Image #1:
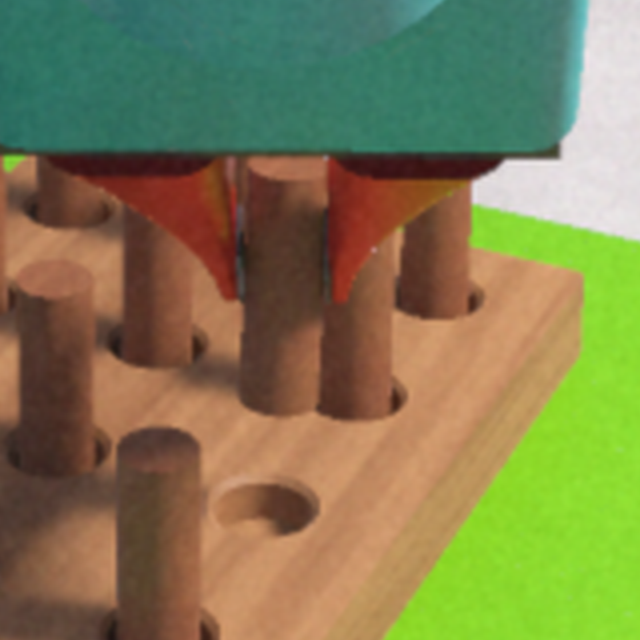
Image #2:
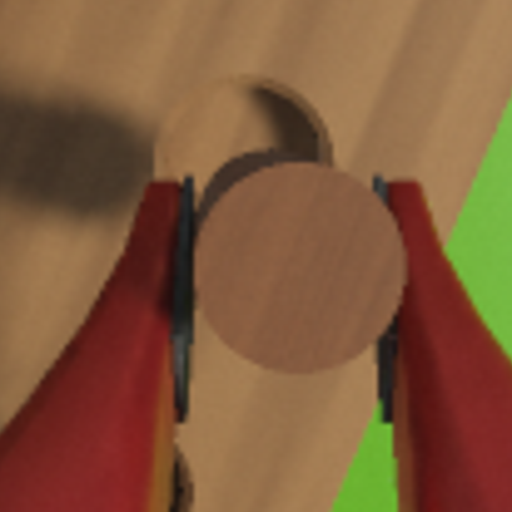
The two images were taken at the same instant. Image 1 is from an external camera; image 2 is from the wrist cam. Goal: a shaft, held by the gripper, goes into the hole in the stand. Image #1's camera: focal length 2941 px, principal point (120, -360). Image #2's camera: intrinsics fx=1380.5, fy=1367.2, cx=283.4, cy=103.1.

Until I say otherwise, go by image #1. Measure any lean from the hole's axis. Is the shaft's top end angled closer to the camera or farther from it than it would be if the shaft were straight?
It's angled farther from the camera.
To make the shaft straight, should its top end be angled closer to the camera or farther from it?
It should be angled closer to the camera.
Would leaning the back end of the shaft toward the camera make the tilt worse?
No
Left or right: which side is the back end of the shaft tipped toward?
Right
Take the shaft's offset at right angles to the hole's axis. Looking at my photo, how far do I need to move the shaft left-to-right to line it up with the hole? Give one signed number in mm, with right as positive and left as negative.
-2.5 mm
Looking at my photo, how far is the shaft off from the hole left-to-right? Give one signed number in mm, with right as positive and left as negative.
+2.5 mm
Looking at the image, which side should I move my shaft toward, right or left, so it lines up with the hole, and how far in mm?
Left, 2.5 mm
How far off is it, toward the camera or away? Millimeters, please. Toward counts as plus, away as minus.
+2.9 mm
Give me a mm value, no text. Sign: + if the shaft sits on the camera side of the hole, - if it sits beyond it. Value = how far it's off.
2.9
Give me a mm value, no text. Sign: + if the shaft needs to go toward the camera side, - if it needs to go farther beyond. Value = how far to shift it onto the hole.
-2.9
